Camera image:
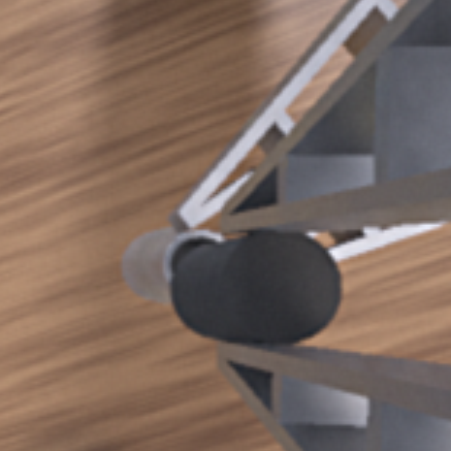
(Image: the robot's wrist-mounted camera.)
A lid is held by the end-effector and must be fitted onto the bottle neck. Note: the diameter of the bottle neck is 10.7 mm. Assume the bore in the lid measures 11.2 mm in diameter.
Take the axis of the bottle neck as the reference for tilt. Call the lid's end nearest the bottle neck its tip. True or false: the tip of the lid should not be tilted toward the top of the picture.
False
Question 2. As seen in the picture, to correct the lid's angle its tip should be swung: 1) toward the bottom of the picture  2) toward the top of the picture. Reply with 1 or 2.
2
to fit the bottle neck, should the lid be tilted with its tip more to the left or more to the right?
right
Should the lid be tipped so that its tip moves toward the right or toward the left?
Its tip should move toward the right.
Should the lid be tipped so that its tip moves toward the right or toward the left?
Its tip should move toward the right.
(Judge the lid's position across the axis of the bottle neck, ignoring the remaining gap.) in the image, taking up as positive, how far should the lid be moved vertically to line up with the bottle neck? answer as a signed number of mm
+3.8 mm
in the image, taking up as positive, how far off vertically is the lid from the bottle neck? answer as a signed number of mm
-3.8 mm
